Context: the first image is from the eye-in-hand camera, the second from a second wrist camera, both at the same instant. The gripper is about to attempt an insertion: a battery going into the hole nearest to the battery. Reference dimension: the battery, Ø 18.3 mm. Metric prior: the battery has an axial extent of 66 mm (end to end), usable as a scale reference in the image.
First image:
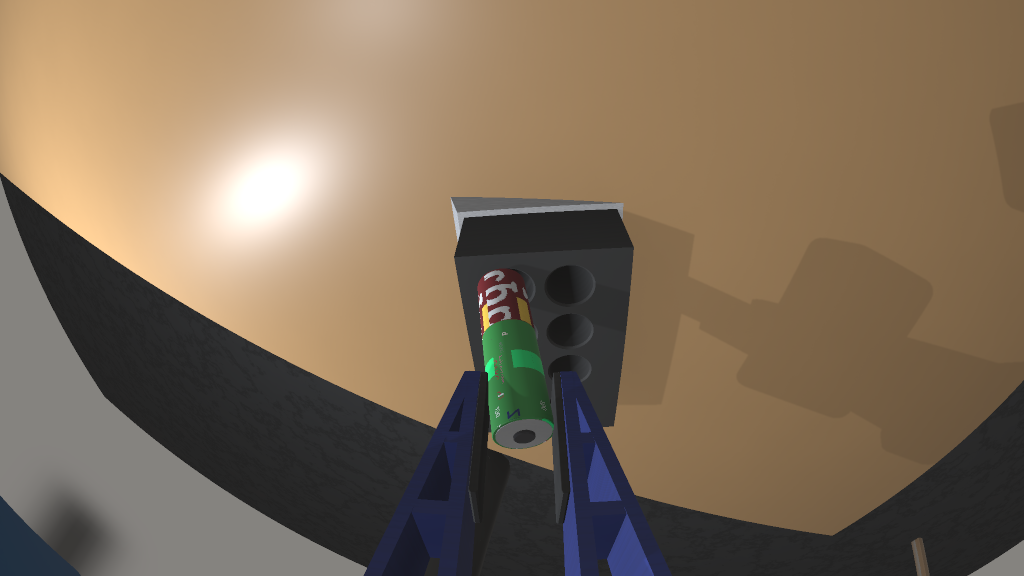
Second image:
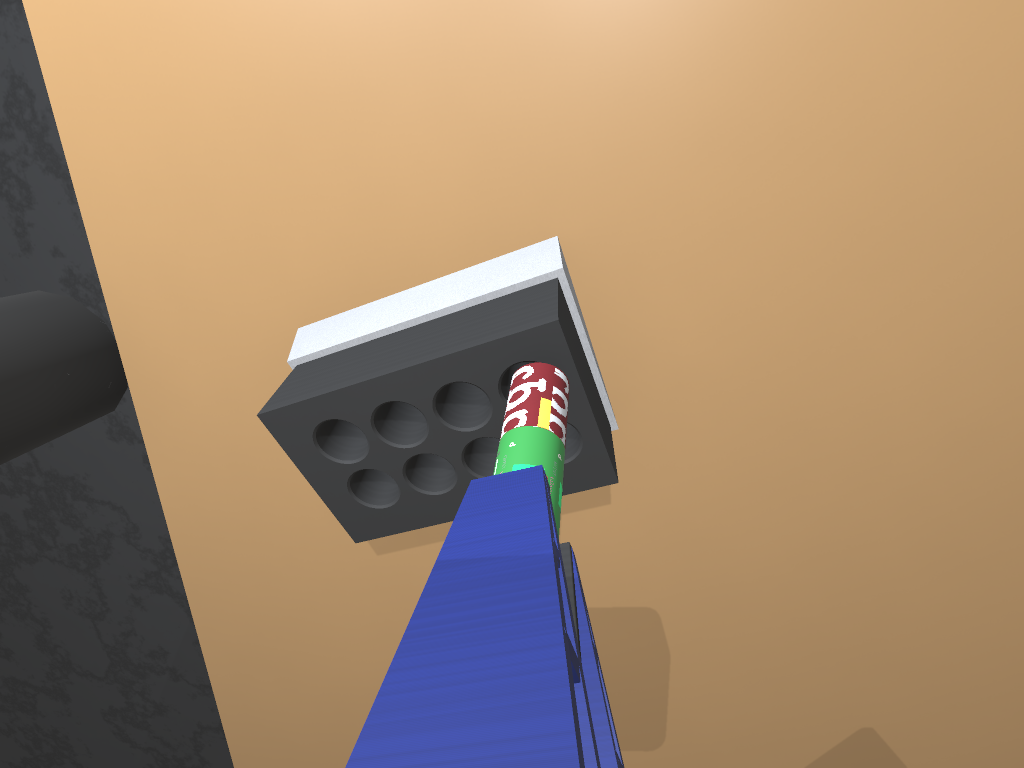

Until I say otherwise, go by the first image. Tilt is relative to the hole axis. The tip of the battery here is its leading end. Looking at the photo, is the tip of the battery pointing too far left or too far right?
It's pointing too far left.
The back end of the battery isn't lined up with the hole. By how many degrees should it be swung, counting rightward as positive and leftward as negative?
-8°
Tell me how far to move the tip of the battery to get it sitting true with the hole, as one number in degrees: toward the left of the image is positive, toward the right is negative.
-8°
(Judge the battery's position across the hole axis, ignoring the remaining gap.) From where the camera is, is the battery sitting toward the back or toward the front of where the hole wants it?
front
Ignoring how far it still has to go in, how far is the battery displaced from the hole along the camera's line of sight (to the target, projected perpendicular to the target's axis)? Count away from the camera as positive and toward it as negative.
-5 mm
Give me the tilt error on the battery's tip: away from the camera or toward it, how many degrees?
Toward the camera, 5°
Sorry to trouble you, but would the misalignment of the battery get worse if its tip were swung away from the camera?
No
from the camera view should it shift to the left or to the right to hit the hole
to the right
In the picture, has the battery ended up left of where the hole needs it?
Yes
